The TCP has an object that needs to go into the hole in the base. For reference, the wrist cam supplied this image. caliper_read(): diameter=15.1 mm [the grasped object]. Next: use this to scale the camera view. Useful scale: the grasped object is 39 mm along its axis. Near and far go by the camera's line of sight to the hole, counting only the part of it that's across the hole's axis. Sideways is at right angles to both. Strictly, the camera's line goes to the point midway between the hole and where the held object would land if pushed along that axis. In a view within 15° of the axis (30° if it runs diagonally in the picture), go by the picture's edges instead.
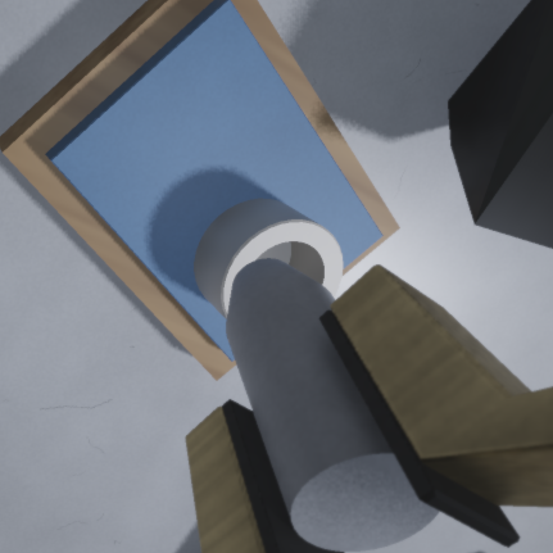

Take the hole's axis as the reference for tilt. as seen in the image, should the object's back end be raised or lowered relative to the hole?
it should be raised.
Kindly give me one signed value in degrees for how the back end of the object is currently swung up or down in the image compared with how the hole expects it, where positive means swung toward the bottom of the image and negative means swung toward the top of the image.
+15°
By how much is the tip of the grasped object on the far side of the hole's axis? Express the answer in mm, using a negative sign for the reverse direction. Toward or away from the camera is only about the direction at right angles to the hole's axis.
-25.9
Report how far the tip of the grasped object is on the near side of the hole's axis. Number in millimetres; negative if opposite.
25.9
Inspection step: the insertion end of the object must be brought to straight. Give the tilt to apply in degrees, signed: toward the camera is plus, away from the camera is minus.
4°
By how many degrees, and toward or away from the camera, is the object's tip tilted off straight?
4 degrees, away from the camera.
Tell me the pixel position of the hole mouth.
[283, 282]
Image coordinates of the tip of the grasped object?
[263, 284]
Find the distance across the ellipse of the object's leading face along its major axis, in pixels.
64
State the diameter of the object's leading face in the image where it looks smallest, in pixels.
49
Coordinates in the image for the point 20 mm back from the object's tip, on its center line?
[306, 376]
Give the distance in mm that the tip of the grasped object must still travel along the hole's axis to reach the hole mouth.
27.4 mm
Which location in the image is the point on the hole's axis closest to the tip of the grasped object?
[371, 353]
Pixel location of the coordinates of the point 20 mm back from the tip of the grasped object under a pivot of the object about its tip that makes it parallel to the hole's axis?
[344, 353]
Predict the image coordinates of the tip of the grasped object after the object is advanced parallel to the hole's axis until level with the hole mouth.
[189, 221]
